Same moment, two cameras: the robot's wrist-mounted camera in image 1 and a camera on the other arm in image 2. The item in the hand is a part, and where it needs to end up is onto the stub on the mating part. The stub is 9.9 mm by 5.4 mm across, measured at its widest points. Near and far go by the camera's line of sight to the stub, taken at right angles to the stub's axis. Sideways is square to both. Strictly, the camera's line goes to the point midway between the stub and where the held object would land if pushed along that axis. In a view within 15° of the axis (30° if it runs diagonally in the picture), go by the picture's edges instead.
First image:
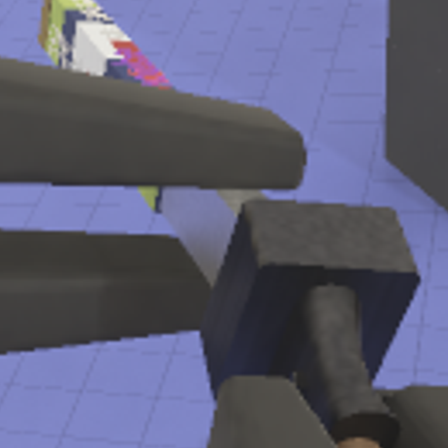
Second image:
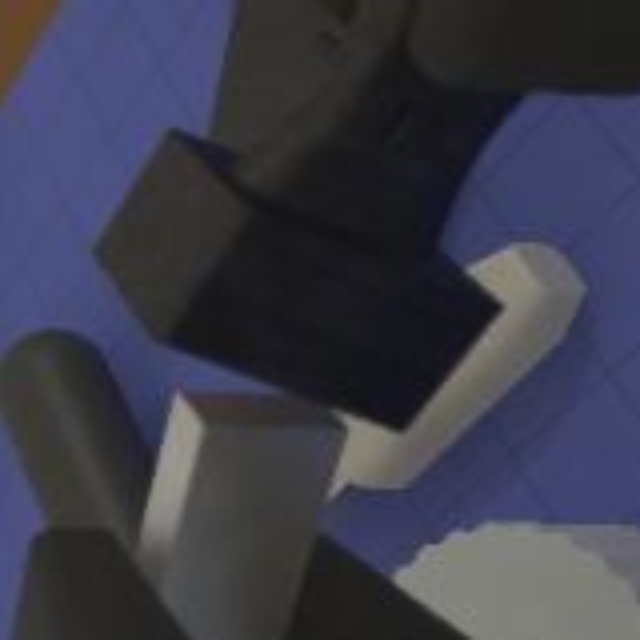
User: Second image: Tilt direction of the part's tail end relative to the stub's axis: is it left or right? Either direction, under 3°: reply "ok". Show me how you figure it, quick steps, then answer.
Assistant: Leading end at (240, 340)
10 mm back along its center line: (331, 212)
If it were straight, that would be at (277, 200)
The difference has a component of 54.7 px right
At about 16.86 px/mm, that's 54.7 / 16.86 = 3.2 mm
Its tail end leans asin(3.2 / 10) = 19° that way, so its leading end points left
=> Right
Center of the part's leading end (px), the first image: (292, 273)
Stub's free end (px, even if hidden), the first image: (266, 276)
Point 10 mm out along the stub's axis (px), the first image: (295, 313)
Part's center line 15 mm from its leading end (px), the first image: (322, 378)
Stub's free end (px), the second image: (261, 409)
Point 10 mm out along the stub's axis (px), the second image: (299, 275)
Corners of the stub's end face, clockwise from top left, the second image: (176, 391), (317, 393), (350, 428), (203, 425)
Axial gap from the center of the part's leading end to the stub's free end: 4.9 mm
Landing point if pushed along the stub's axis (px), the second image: (223, 403)
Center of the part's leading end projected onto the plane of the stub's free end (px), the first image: (278, 256)
